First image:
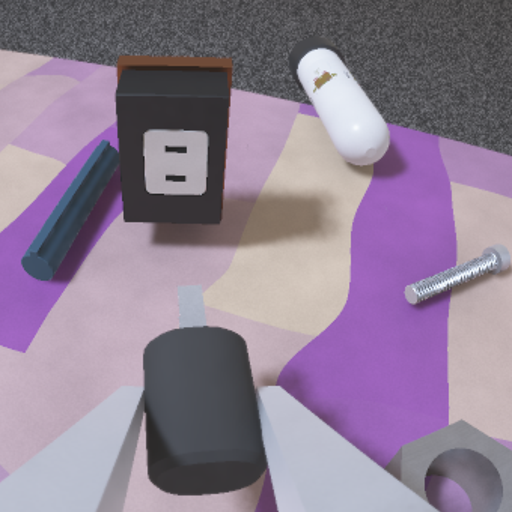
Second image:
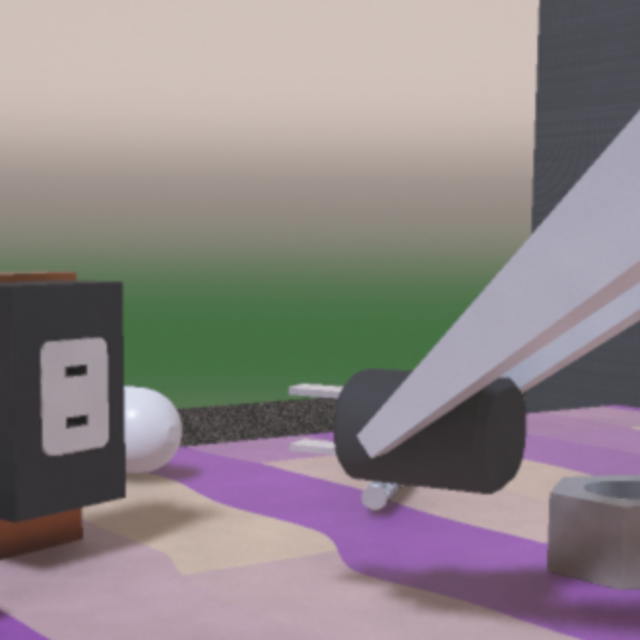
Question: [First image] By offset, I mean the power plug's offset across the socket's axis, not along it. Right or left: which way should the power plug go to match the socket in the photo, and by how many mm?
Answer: Left, 6.0 mm

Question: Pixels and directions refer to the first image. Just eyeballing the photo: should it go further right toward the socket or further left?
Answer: It should go further left.

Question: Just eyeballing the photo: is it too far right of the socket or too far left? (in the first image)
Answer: It's too far right.

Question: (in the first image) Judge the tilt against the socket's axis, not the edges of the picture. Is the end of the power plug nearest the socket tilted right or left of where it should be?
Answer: left

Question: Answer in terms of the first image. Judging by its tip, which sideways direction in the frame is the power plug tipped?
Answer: Left

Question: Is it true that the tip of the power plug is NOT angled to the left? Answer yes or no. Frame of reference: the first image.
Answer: no
